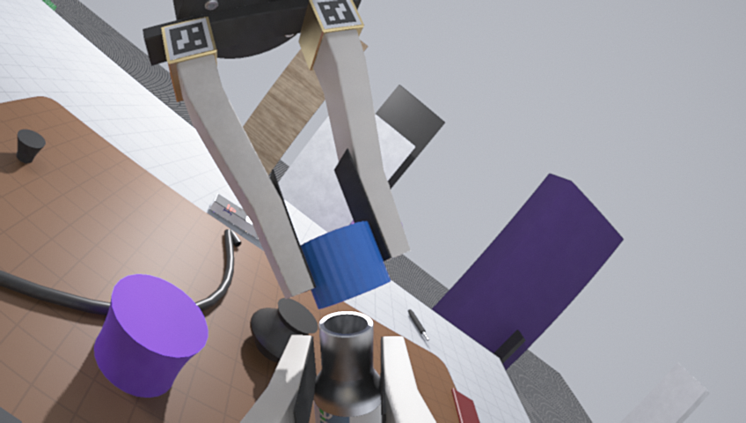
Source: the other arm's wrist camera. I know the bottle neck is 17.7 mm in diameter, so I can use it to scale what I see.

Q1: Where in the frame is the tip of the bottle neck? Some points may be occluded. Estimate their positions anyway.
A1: (346, 323)
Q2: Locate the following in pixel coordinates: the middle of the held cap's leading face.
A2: (354, 295)
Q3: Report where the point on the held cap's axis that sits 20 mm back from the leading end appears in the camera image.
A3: (332, 237)
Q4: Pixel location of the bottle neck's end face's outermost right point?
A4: (373, 322)
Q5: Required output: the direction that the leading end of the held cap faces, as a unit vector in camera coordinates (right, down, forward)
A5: [0.37, 0.92, -0.13]
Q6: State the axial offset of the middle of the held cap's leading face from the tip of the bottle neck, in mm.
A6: 9.4 mm
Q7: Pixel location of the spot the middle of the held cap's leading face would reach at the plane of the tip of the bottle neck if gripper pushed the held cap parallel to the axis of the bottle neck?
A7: (355, 321)
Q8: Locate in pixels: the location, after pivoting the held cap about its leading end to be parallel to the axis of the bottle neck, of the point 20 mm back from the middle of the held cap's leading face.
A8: (353, 234)
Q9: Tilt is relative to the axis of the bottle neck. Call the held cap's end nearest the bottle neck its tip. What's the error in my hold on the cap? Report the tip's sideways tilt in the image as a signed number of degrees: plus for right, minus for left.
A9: 20°
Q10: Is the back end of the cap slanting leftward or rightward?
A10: It slants leftward.
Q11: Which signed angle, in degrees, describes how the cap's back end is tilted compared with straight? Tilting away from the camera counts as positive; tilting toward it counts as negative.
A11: +21°
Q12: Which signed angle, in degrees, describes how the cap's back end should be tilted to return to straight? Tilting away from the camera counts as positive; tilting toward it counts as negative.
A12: -21°
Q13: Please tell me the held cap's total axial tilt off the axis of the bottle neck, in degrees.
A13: 29°
